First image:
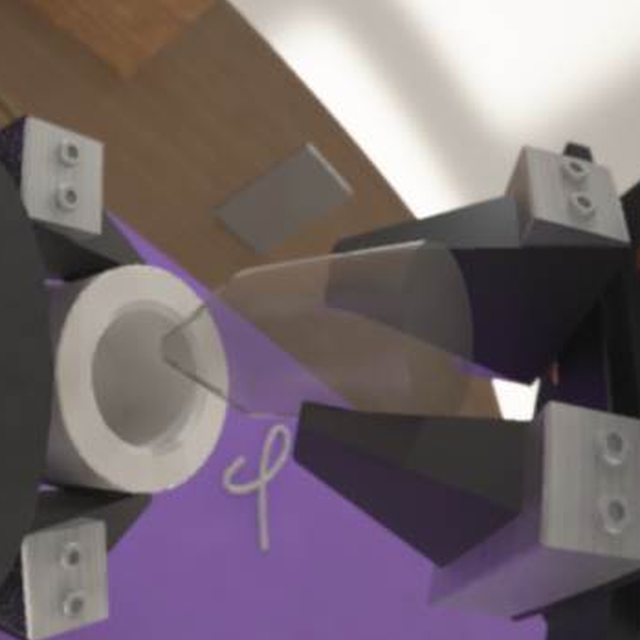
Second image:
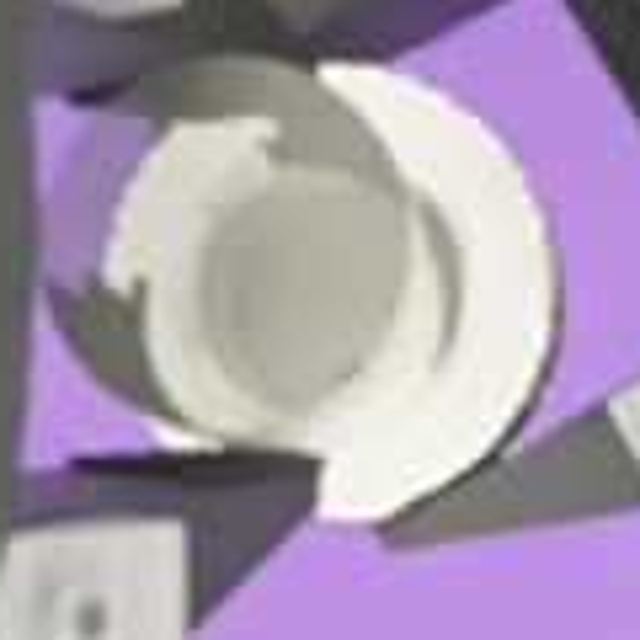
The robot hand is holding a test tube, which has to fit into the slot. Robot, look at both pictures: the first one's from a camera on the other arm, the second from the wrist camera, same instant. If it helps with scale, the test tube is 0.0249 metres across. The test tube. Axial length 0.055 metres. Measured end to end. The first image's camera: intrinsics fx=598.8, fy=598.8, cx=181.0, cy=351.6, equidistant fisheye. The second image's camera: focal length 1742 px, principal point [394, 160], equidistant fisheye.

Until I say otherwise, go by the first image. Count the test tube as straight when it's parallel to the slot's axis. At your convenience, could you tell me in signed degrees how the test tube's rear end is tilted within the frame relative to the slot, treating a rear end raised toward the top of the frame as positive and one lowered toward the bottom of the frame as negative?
-3.0°
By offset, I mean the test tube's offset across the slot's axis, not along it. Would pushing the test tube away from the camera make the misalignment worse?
Yes
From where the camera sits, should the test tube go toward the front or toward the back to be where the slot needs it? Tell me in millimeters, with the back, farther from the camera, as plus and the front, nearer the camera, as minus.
-3.3 mm
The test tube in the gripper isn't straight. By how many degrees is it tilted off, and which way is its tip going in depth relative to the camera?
2.5°, tip away from the camera
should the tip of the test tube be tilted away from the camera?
no
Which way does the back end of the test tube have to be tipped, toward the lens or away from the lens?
Away from the lens
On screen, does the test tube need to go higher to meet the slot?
No
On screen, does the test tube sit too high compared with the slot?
Yes
